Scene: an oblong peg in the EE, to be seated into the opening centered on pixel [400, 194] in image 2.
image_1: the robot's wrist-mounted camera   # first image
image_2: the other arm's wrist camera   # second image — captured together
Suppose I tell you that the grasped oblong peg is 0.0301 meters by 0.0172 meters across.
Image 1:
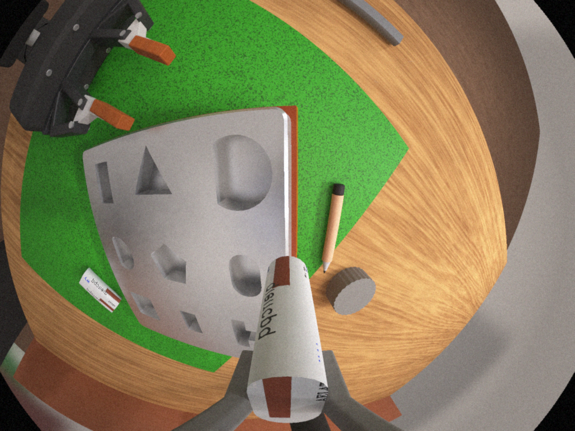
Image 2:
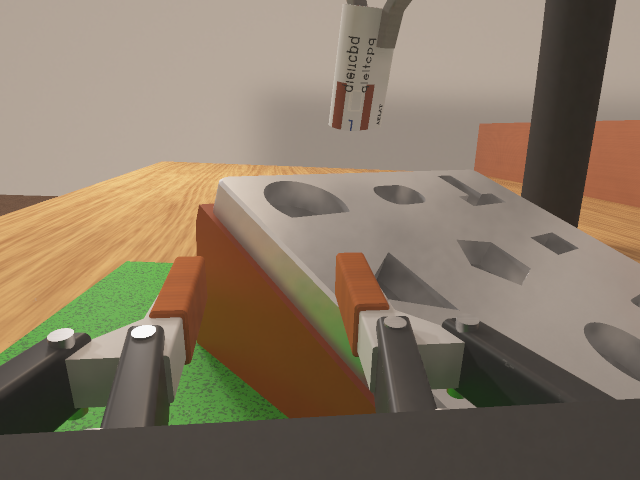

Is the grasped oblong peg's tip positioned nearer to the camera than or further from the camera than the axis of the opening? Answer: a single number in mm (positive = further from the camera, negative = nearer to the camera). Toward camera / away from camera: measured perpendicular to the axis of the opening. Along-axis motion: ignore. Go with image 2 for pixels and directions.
+5.0
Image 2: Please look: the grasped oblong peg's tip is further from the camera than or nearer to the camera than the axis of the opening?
Further
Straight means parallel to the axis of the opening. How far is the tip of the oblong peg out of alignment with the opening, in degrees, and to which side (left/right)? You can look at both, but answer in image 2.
10 degrees, right
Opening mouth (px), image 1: (245, 277)
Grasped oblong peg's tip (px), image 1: (287, 286)
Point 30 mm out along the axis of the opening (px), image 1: (227, 312)
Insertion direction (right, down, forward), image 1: [0.13, -0.35, 0.93]
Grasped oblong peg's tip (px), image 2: (355, 125)
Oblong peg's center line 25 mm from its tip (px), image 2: (362, 74)
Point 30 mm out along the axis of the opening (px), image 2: (422, 140)
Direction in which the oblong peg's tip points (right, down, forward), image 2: [-0.10, 0.89, 0.45]
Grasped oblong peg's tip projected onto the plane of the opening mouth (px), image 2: (340, 169)
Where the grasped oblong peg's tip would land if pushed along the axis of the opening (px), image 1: (293, 256)
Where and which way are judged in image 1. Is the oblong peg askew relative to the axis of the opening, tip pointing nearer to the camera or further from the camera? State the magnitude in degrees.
9° further
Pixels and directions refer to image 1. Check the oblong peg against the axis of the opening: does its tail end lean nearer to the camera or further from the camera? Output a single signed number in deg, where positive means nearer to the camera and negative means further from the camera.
+9
